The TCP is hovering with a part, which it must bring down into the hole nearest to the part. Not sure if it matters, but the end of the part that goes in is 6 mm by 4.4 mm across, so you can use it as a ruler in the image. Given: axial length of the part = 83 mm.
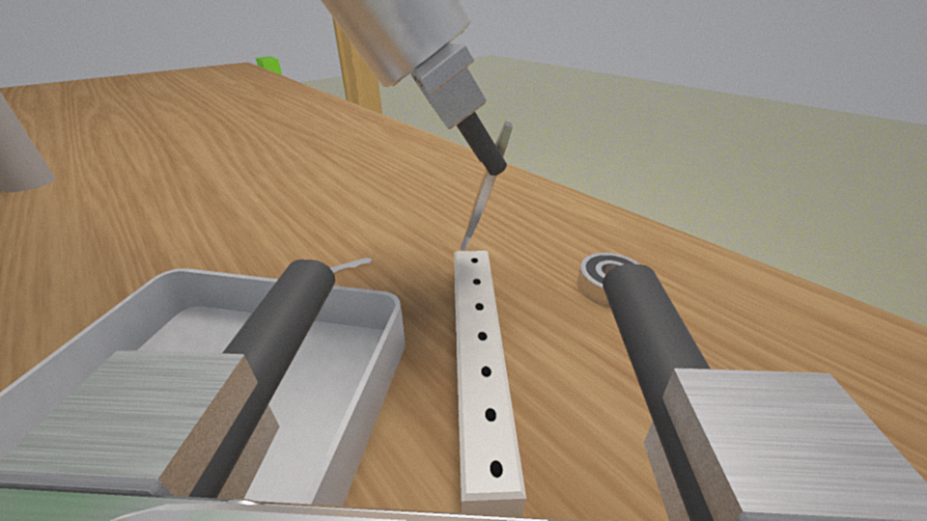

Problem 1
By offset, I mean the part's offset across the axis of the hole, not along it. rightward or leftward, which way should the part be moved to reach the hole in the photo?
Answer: rightward

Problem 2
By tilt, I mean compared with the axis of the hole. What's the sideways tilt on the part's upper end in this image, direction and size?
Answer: Right, 16.3°

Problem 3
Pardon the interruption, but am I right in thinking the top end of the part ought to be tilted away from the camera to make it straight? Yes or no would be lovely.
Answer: Yes

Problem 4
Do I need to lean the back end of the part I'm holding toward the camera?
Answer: No.
